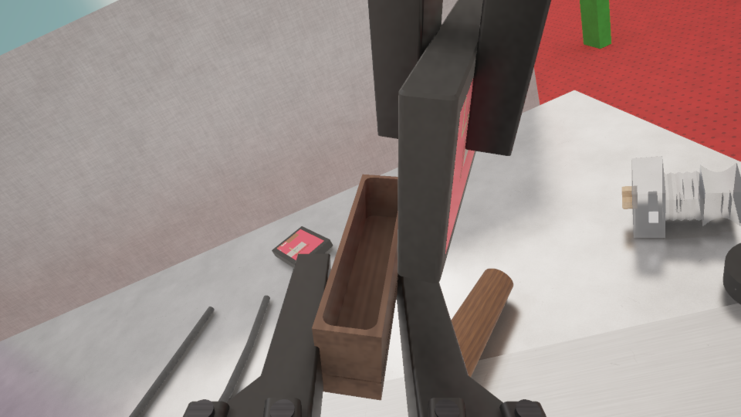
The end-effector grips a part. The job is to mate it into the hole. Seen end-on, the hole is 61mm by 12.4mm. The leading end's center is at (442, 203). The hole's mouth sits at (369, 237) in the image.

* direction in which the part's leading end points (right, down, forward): [0.05, 0.76, 0.64]
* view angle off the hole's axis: 50 degrees
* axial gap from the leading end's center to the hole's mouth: 6.7 mm
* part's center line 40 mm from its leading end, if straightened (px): (458, 54)
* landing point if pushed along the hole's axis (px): (440, 222)
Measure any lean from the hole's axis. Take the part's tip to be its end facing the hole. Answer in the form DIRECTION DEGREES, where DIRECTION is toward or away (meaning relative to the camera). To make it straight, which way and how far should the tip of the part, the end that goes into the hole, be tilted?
toward 3
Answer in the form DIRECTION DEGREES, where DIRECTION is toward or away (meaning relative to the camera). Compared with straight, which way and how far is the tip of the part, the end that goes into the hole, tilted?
away 3
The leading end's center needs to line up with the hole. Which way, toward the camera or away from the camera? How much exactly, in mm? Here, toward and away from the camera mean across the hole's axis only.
toward, 8.3 mm
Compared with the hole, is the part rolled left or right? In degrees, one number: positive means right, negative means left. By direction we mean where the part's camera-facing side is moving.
-10
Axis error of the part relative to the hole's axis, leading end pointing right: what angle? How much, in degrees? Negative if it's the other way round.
1
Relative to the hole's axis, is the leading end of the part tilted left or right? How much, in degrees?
right, 1 degree
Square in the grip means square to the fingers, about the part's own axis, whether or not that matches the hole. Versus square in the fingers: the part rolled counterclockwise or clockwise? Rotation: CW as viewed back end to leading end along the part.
counterclockwise
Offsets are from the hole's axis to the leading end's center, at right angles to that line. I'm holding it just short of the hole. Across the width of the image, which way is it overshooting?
To the right.
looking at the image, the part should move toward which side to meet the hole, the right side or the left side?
the left side
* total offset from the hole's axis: 21.1 mm
